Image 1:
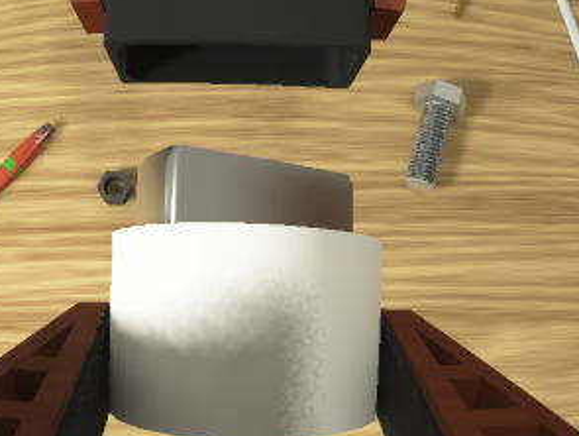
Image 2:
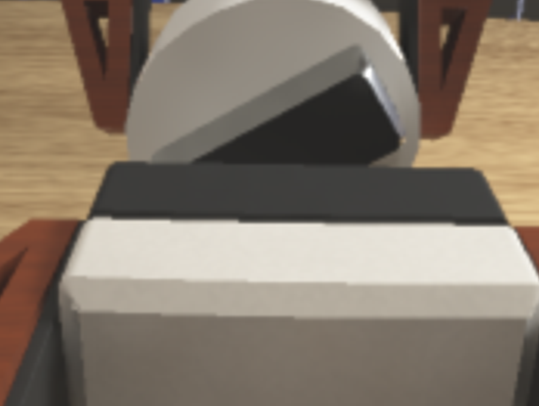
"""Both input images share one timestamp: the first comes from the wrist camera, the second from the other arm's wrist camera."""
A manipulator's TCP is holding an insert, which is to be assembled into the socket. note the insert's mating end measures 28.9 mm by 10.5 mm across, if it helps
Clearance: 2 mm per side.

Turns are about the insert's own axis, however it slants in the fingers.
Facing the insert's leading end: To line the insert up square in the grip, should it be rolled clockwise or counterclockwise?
clockwise

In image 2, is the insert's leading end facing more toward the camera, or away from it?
toward

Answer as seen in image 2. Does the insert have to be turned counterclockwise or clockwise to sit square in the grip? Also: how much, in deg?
clockwise, 31°

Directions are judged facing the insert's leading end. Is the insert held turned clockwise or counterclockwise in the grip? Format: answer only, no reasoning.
counterclockwise
